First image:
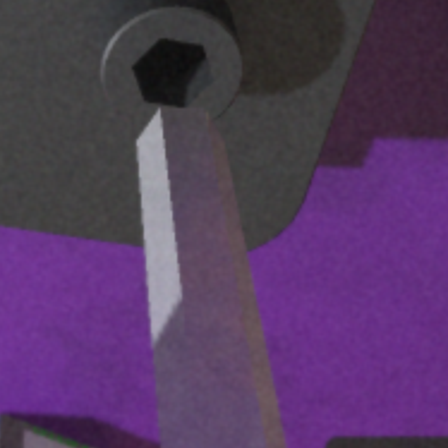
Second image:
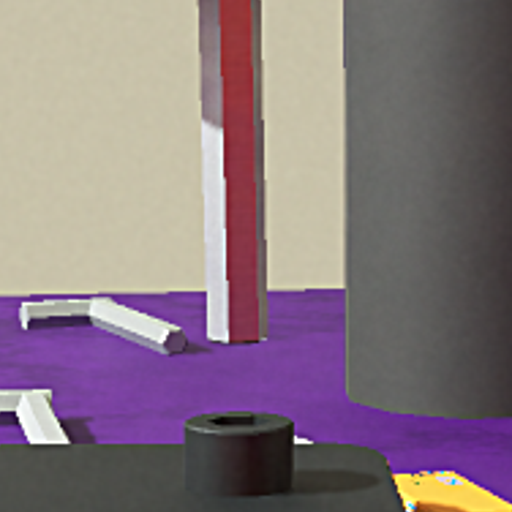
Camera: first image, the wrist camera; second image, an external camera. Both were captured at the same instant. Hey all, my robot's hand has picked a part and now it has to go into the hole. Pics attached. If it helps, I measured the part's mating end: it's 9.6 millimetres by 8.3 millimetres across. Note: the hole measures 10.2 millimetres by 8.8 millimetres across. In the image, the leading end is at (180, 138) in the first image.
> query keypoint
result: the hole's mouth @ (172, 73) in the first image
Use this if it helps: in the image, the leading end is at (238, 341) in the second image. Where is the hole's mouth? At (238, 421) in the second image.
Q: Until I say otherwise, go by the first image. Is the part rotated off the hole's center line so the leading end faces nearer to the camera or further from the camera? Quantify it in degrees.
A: 1° further

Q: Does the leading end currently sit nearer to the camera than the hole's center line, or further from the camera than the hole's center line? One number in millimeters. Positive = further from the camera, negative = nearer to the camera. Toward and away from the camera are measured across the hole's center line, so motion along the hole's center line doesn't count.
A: 1.0

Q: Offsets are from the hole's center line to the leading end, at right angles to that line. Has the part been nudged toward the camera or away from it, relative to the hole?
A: Away from it

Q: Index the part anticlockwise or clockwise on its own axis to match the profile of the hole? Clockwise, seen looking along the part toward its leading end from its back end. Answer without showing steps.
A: Clockwise

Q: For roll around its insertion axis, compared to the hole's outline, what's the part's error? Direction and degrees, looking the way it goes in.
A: Counterclockwise 11°
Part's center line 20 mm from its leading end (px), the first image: (195, 246)
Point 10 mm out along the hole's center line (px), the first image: (180, 116)
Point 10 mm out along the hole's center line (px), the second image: (238, 358)
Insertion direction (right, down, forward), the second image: [0.00, 0.97, 0.23]
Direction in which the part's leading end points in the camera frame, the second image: [0.02, 0.97, 0.22]
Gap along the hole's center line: 12.9 mm
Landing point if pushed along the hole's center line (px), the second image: (238, 422)
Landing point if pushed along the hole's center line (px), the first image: (170, 81)

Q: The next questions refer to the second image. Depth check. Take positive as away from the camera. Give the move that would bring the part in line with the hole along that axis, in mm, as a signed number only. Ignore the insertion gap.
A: +1.1
